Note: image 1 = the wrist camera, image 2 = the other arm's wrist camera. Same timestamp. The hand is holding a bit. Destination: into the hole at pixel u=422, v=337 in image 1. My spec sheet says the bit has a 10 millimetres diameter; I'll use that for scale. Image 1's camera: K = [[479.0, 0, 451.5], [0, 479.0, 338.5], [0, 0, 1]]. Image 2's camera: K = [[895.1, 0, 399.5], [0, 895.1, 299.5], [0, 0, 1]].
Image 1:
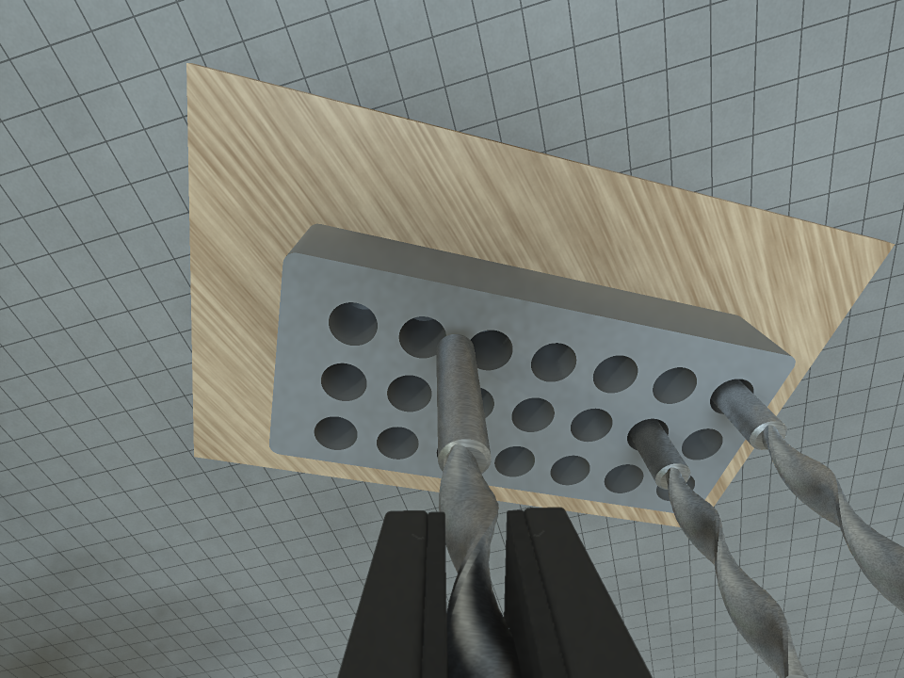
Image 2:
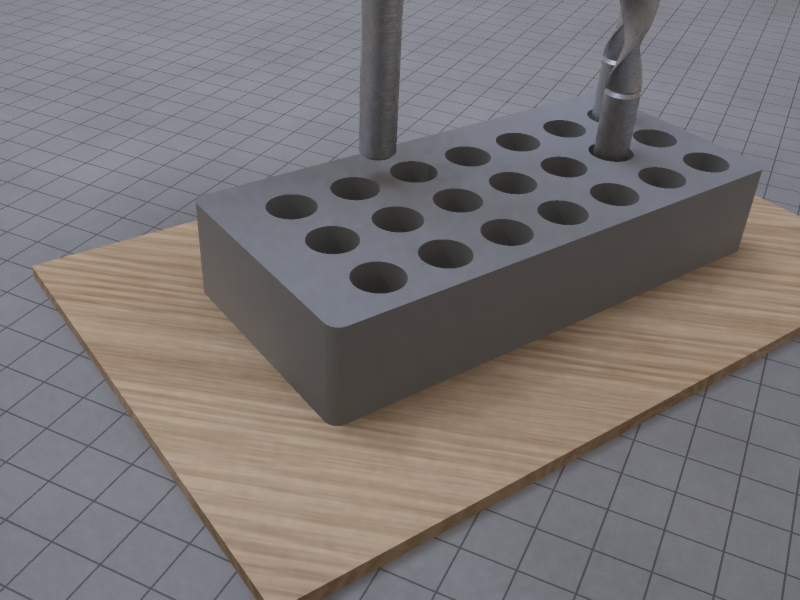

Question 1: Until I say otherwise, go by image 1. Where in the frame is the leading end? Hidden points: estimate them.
(455, 349)

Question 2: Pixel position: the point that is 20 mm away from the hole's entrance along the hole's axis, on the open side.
(421, 377)

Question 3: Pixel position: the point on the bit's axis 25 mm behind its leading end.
(460, 406)

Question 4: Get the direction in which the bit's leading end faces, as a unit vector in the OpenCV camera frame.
[-0.04, -0.48, 0.88]

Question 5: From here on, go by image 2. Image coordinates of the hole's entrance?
(355, 188)

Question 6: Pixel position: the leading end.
(377, 153)

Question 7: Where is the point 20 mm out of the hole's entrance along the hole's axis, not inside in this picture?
(356, 116)

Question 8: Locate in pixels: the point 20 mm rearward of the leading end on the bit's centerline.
(379, 80)

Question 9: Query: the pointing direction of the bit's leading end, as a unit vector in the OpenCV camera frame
[-0.05, 0.82, 0.56]

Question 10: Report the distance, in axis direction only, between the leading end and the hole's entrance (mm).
6.9

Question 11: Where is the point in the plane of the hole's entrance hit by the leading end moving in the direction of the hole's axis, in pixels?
(376, 177)

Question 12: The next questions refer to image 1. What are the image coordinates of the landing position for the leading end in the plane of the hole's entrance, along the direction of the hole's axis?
(454, 336)

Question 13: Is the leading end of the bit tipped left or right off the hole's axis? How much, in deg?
0 degrees

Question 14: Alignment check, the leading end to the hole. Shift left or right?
left

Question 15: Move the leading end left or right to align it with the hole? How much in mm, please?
8.6 mm left

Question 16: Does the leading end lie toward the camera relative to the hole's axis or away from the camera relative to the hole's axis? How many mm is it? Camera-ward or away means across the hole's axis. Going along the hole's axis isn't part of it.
0.2 mm toward
